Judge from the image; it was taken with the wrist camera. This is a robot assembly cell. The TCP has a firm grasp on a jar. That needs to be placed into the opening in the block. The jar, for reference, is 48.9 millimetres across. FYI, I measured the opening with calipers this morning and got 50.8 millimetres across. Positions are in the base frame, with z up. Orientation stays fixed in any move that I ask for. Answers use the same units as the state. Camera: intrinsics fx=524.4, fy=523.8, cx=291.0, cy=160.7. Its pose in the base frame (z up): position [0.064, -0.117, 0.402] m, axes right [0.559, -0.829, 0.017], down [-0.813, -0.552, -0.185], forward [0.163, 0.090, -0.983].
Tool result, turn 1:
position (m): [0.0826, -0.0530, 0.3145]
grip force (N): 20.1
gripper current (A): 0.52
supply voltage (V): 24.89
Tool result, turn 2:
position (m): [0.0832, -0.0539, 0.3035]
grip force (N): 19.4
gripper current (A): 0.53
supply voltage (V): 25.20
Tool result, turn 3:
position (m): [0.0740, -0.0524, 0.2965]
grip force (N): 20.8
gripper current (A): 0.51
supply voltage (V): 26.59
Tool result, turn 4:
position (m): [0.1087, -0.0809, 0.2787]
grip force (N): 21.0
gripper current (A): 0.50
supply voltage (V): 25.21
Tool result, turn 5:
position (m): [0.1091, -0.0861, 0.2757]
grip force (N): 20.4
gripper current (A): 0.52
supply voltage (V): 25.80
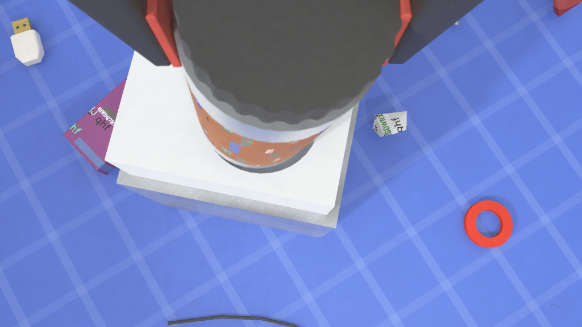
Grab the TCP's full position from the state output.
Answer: [0.1091, -0.0861, 0.2757]
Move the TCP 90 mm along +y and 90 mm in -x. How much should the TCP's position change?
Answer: [-0.0900, 0.0900, 0.0000]
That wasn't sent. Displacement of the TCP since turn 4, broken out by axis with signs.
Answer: [0.0004, -0.0052, -0.0030]
